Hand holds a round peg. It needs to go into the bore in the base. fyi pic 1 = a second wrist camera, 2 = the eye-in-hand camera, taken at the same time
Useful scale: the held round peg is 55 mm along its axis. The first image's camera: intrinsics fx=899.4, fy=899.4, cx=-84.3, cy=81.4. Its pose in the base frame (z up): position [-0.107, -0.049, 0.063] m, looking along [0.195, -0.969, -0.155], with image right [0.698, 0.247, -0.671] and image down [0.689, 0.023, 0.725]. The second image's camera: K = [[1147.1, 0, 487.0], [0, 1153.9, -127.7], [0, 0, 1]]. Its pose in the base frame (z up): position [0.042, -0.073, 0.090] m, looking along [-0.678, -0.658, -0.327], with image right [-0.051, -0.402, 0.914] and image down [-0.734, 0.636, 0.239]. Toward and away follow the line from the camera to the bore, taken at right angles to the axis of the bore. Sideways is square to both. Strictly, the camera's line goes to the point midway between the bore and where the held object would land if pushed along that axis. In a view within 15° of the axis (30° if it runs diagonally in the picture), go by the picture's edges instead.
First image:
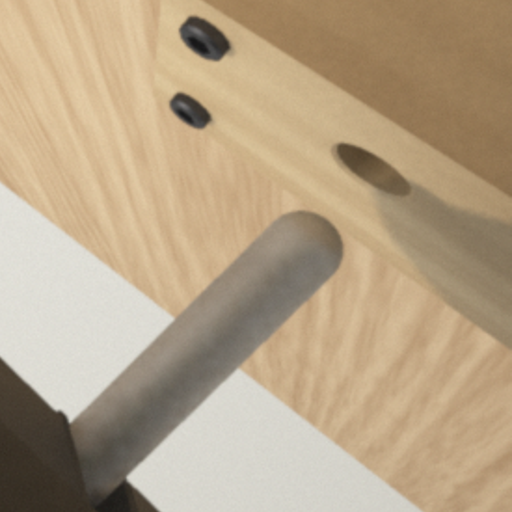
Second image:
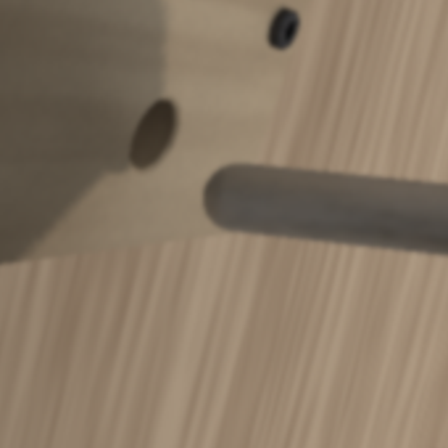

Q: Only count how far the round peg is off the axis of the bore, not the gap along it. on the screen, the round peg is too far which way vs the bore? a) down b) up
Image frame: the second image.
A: a

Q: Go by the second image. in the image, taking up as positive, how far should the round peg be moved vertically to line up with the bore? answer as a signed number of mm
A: +3.4 mm

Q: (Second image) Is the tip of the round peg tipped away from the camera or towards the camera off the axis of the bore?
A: towards
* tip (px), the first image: [329, 221]
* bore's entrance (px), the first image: [370, 172]
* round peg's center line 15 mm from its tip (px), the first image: [208, 340]
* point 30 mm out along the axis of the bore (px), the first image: [168, 424]
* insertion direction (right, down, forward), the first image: [0.67, -0.72, 0.15]
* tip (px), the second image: [206, 193]
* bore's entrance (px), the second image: [156, 135]
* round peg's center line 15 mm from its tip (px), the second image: [350, 209]
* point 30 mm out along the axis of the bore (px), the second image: [419, 236]
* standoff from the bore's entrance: 7.4 mm
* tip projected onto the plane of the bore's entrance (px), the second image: [145, 169]
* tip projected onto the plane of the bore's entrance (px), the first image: [378, 159]
